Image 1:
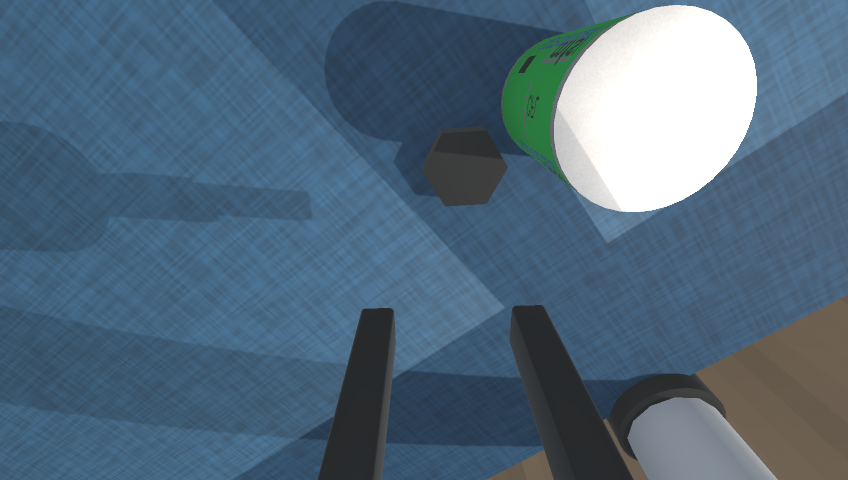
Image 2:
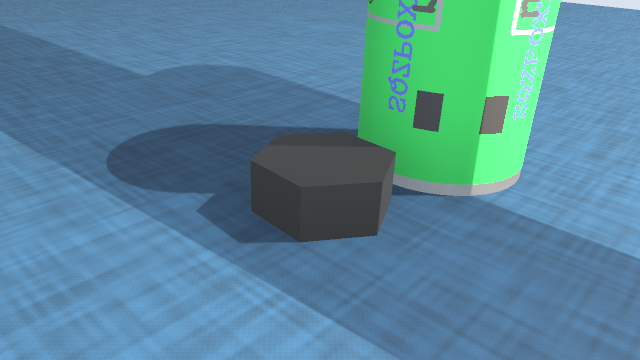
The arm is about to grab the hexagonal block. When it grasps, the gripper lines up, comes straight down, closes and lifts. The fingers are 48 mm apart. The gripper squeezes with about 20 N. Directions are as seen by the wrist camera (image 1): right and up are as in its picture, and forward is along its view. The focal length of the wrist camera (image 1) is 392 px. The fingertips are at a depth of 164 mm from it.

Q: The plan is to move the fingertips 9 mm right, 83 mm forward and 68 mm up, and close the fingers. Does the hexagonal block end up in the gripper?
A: No.
